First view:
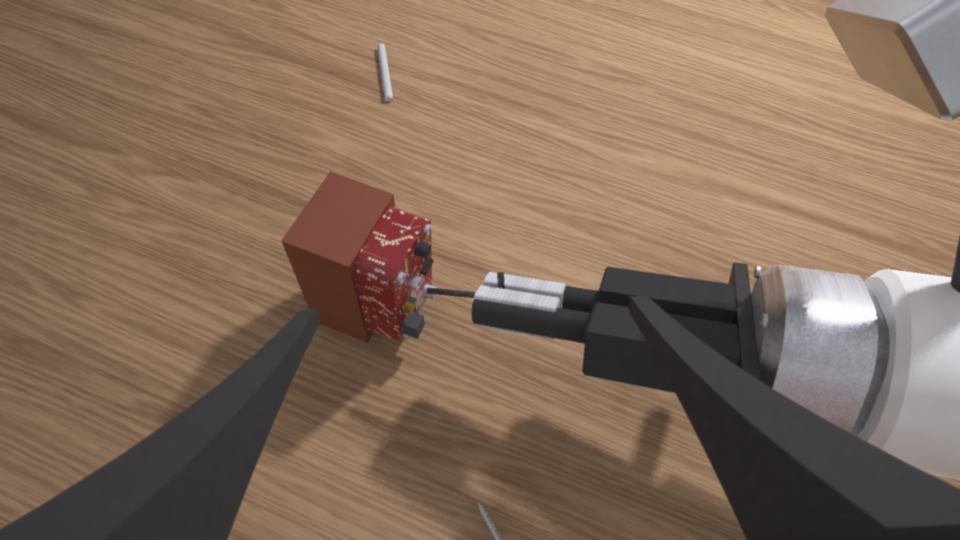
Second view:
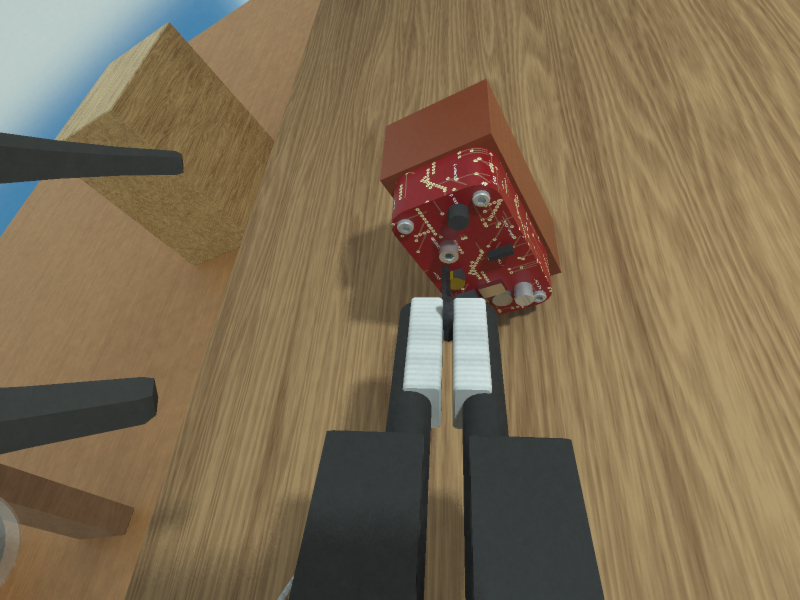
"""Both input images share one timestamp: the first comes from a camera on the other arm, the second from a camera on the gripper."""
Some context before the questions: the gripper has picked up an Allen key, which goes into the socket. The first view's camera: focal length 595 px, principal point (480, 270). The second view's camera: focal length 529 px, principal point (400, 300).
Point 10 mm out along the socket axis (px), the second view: (448, 280)
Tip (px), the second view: (445, 268)
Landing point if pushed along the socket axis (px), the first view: (417, 286)
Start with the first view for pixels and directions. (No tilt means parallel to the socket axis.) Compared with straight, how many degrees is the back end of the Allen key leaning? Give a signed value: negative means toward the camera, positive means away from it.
-9.4°
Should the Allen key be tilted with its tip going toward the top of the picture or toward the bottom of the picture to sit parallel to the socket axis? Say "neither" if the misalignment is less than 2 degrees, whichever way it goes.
Up
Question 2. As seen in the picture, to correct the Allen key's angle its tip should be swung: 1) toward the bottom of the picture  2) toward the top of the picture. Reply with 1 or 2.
2
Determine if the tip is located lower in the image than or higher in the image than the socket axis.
Lower
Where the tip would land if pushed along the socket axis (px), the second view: (445, 258)
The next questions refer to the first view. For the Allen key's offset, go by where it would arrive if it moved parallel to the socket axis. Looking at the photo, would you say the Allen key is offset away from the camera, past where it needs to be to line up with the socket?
No
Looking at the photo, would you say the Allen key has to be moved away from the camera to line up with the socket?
Yes
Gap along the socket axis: 4 mm
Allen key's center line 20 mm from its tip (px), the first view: (471, 294)
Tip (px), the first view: (427, 290)
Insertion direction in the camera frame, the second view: [0.05, -0.80, 0.60]
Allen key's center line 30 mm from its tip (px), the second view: (448, 327)
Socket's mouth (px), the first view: (419, 284)
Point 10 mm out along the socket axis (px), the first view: (440, 292)
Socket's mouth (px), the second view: (448, 256)
